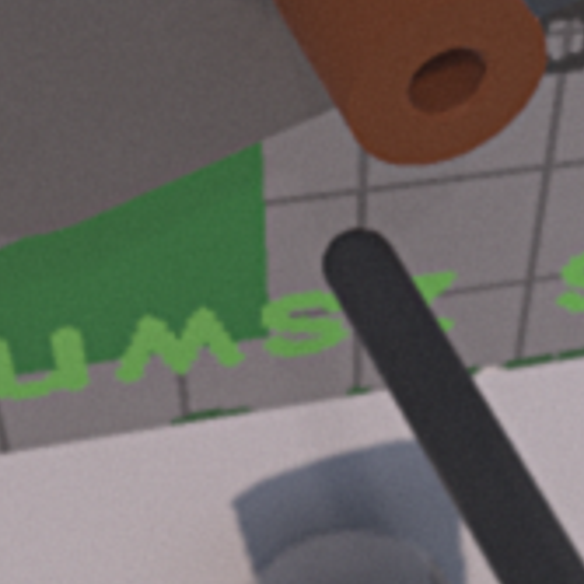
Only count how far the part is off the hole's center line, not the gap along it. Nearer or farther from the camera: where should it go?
farther

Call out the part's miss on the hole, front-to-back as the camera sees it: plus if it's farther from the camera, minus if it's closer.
-4.4 mm

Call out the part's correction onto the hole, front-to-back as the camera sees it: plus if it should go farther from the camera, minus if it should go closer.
+4.4 mm

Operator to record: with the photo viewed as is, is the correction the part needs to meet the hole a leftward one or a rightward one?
Rightward

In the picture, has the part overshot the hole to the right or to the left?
It has overshot to the left.
